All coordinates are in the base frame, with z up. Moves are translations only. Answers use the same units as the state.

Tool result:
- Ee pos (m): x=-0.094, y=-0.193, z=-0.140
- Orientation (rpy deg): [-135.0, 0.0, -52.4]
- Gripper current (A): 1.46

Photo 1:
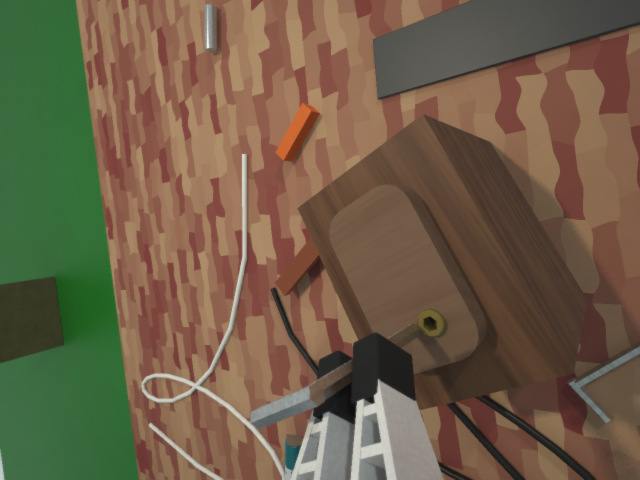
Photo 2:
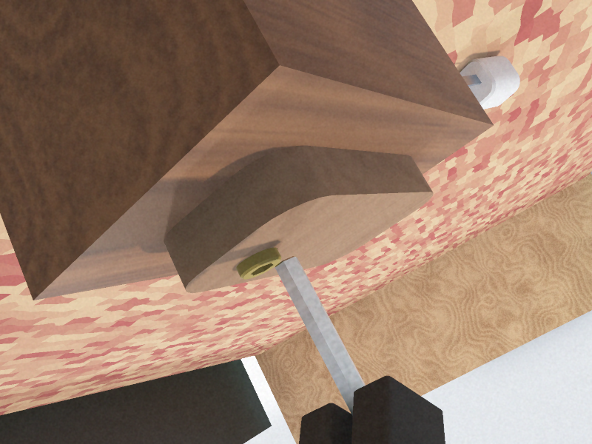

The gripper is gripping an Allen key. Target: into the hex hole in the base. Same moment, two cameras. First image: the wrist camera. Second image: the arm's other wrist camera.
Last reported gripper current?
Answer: 1.46 A
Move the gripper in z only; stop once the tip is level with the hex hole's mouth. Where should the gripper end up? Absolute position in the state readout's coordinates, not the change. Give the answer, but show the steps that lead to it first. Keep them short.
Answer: Now at x=-0.094, y=-0.193, z=-0.140
Move by x=0.000, y=0.000, z=-0.001
x: -0.094 + 0.000 = -0.094
y: -0.193 + 0.000 = -0.193
z: -0.140 - 0.001 = -0.141
=> x=-0.094, y=-0.193, z=-0.141
